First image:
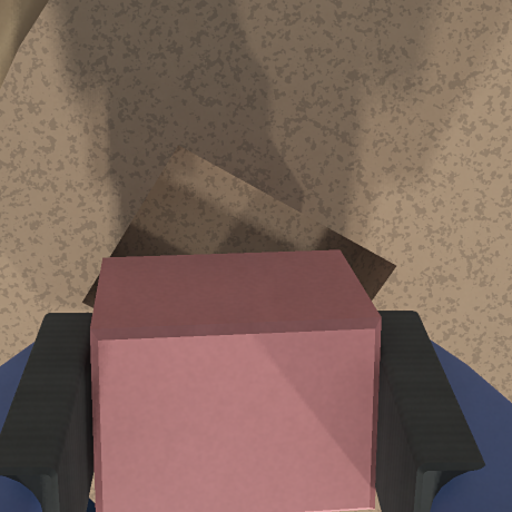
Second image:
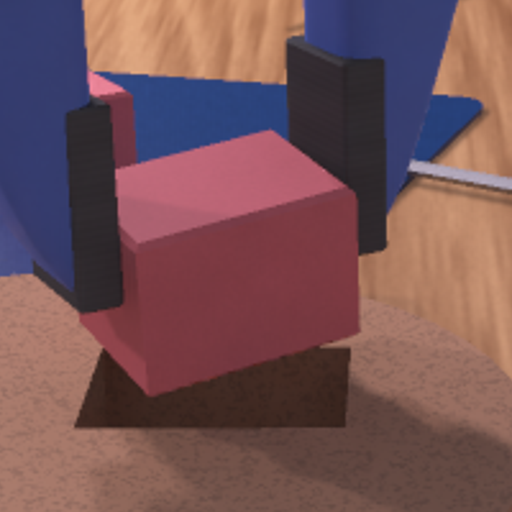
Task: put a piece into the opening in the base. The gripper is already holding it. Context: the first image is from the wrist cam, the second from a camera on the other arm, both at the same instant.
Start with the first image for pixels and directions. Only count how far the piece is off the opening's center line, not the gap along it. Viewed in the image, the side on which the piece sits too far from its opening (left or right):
Left

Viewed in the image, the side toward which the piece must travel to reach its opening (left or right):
Right

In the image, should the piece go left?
No

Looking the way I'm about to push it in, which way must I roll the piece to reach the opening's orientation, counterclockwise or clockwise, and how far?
Clockwise, 31°.

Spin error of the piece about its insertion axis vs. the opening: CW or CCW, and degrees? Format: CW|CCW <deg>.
CCW 31

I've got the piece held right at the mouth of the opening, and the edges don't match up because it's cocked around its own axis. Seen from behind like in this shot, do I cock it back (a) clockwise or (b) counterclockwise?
a

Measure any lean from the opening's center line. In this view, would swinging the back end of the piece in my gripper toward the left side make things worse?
No

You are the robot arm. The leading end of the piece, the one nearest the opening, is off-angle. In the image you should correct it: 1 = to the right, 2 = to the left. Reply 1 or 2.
1

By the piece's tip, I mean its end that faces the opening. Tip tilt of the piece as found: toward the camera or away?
As found, the tip is tilted 6° away from the camera.

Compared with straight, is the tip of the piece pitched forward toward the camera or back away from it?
The tip is pitched back away from the camera.

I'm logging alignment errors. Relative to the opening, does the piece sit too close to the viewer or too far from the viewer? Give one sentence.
It sits too far from the viewer.

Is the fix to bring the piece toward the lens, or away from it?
Toward the lens, 4.3 mm.

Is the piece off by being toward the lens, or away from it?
Away from the lens, 4.3 mm.
